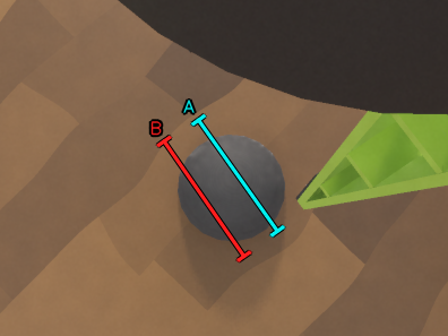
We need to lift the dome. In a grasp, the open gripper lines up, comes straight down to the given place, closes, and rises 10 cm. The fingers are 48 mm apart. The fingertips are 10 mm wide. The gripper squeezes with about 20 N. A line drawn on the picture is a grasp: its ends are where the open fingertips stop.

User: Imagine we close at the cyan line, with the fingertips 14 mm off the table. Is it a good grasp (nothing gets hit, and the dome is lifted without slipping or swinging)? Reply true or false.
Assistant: false
